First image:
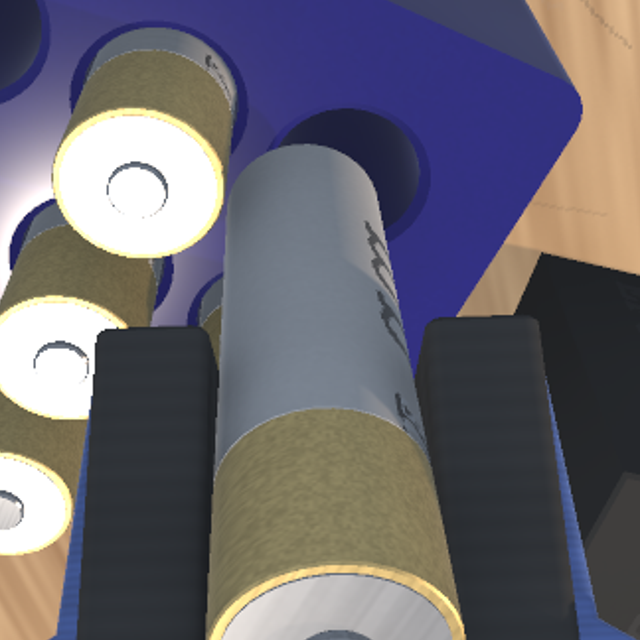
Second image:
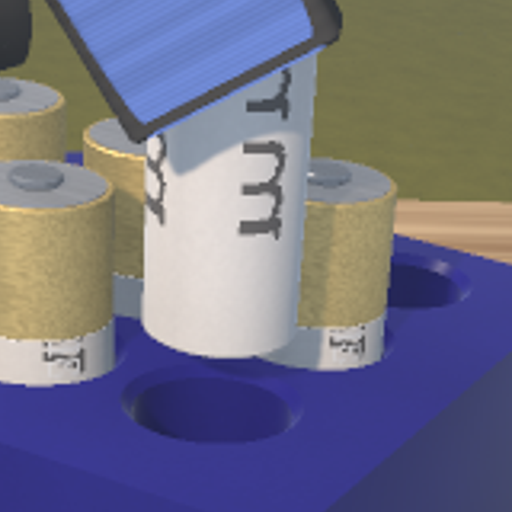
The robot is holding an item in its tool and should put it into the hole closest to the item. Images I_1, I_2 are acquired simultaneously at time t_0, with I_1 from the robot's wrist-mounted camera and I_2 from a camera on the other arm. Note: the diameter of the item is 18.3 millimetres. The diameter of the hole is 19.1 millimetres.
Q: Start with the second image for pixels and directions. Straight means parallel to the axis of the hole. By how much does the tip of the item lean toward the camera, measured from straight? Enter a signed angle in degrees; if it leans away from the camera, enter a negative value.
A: -2°
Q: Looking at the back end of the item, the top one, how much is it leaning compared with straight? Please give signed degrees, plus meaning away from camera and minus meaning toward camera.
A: -2°
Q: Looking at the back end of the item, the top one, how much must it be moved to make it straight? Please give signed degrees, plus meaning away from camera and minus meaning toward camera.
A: +2°
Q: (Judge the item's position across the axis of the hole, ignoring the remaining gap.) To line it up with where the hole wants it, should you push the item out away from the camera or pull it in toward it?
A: Pull in
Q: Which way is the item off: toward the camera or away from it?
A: Away from the camera, 5.5 mm.
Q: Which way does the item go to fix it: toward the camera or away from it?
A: Toward the camera, 5.5 mm.
